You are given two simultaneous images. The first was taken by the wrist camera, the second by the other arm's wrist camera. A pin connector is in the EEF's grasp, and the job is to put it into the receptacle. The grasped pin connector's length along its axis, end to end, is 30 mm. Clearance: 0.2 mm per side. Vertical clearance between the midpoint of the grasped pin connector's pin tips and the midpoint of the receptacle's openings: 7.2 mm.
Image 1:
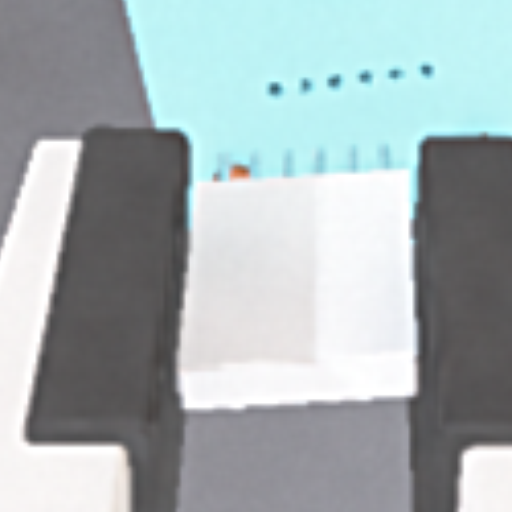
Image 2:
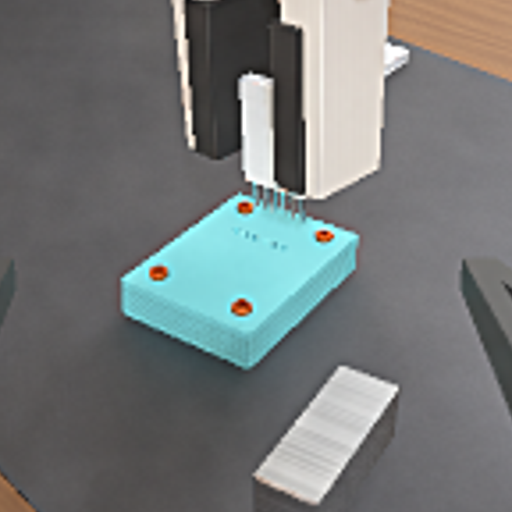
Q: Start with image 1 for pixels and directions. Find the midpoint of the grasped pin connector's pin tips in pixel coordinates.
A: (304, 152)
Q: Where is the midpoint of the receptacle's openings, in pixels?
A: (351, 80)
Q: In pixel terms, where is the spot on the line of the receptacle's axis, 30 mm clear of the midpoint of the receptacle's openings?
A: (324, 292)
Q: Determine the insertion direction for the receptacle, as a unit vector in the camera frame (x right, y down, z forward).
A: [0.00, -0.45, 0.89]
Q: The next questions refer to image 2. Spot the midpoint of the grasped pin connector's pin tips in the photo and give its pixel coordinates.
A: (279, 212)
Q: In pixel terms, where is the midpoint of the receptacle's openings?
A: (260, 239)
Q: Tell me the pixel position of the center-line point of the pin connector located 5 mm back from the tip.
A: (279, 192)
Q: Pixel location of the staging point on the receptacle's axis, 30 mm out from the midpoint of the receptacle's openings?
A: (262, 117)
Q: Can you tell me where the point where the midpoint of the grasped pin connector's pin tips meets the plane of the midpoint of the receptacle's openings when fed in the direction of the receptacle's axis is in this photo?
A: (278, 240)
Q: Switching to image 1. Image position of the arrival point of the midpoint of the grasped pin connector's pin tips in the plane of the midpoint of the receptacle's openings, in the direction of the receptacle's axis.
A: (311, 106)
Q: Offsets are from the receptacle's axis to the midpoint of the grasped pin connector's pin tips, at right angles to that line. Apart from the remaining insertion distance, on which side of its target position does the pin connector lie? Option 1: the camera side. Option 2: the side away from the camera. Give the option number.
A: 2
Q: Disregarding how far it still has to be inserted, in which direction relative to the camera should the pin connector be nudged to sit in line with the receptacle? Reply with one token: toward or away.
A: toward
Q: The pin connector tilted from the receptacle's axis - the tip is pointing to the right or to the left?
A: Left
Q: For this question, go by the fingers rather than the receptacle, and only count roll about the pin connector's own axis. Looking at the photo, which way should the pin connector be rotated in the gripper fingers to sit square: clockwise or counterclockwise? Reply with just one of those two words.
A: clockwise
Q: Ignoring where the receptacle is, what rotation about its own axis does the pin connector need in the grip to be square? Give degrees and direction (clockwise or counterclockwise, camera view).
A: 5° clockwise
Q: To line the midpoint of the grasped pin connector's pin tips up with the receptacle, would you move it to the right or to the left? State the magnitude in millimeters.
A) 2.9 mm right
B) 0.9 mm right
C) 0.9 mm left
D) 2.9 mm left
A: A
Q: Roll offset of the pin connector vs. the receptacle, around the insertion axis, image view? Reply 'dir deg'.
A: cw 6
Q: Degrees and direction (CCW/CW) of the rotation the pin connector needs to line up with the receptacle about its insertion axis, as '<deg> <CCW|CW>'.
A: 6 CCW
